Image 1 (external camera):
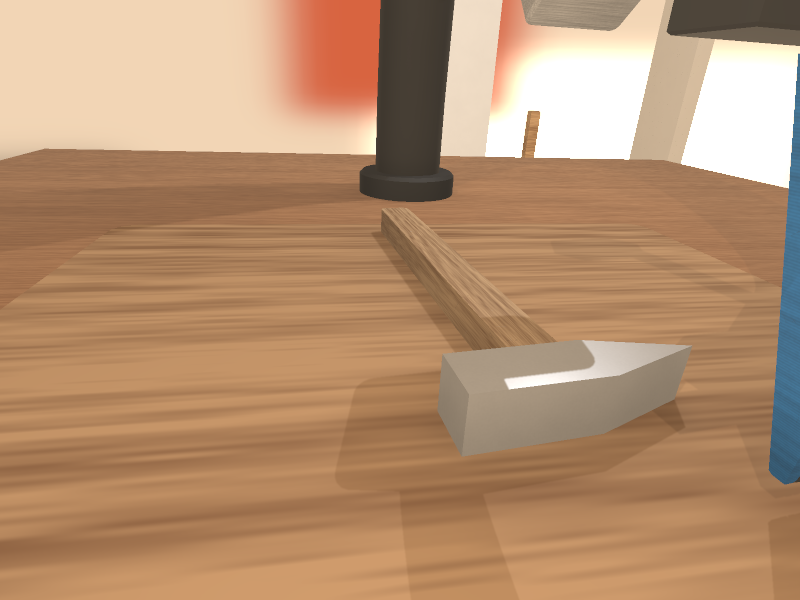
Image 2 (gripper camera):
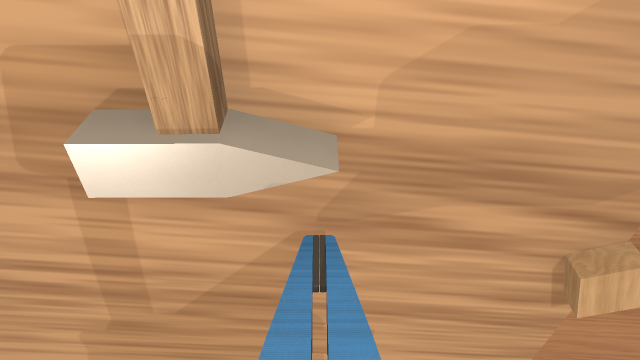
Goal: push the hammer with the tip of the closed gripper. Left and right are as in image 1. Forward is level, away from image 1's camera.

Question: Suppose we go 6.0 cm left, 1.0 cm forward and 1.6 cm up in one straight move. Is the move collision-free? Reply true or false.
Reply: true
